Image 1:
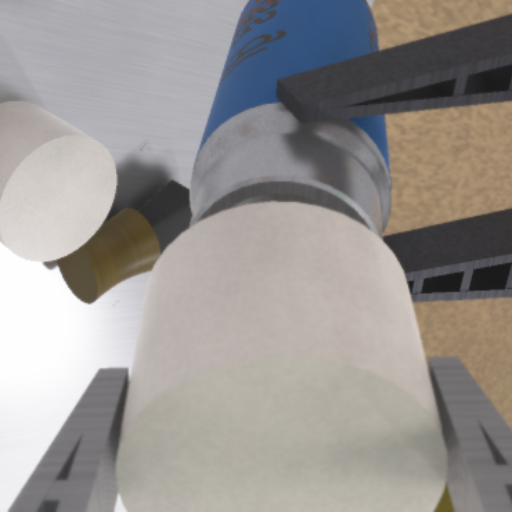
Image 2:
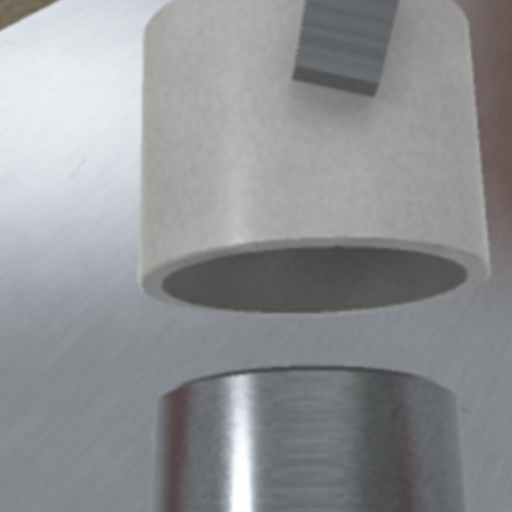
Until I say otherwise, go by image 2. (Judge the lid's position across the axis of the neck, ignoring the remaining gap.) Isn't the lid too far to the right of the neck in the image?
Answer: Yes
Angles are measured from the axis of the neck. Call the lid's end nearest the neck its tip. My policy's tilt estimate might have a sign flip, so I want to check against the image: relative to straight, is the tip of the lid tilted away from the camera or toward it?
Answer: The tip is tilted away from the camera.
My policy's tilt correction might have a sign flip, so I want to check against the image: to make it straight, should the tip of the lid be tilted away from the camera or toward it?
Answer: The tip should be tilted toward the camera.
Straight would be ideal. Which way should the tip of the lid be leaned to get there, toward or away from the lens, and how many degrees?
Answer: Toward the lens, 5°
